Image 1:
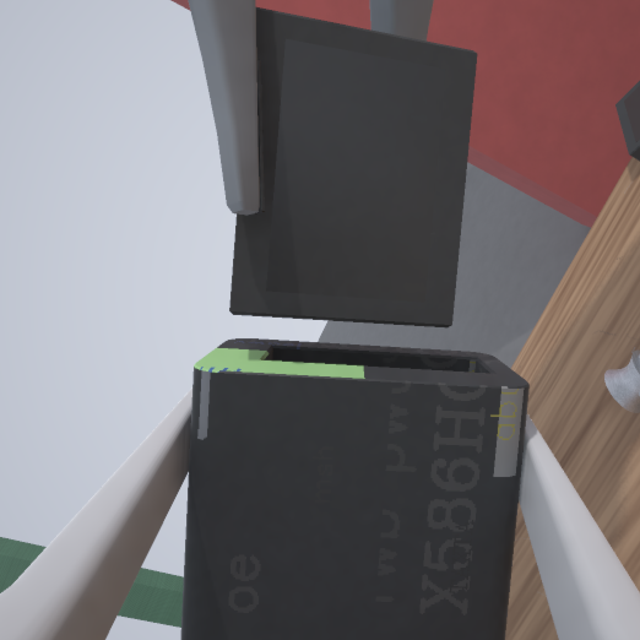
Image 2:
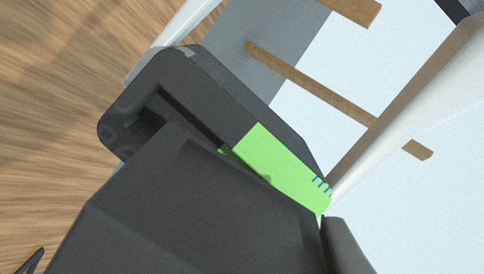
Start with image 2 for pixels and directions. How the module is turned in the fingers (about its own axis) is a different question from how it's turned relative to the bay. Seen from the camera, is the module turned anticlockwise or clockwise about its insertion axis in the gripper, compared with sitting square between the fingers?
Clockwise
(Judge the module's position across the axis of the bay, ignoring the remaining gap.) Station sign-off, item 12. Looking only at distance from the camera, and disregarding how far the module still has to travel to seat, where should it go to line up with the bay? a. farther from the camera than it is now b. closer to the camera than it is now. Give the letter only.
b
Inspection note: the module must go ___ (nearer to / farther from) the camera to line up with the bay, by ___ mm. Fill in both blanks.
Nearer to, 2.5 mm
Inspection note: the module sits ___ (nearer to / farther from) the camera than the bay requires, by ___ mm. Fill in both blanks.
Farther from, 2.5 mm
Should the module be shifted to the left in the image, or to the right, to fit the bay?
It should be shifted to the left.
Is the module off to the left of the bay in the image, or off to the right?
It's off to the right.
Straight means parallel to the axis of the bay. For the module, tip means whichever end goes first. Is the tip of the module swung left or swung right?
It's swung right.
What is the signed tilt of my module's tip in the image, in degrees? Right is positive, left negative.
1.6°
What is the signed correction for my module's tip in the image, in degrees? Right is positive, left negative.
-1.6°
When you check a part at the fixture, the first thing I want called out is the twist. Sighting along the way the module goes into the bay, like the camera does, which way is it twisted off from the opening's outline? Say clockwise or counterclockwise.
counterclockwise
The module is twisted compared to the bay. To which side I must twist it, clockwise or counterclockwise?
Clockwise
